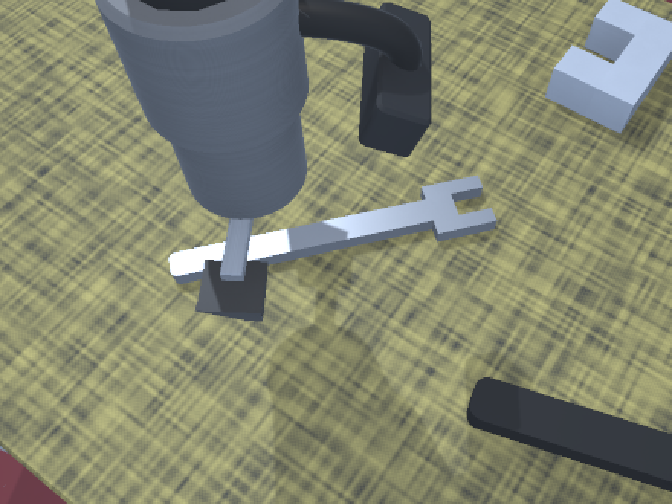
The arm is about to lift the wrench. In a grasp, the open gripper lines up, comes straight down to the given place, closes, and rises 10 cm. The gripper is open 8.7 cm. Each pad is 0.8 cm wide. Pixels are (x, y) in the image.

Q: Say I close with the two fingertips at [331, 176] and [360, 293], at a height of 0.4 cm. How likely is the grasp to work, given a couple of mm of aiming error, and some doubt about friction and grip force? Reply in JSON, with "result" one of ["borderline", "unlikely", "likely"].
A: {"result": "likely"}
